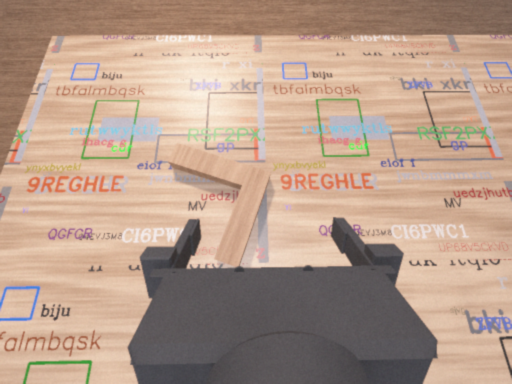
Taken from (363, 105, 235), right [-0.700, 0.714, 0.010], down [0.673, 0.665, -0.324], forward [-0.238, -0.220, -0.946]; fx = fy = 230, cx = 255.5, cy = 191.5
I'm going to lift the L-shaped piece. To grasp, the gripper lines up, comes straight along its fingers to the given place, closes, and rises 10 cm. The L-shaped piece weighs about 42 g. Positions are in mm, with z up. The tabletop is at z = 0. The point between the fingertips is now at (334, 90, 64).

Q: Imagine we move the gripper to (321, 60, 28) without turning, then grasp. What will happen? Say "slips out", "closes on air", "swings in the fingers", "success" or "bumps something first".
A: closes on air

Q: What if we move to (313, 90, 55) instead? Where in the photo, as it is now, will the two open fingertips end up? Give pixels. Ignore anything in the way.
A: (223, 211) and (344, 209)

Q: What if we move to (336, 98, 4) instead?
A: (218, 245) and (317, 243)
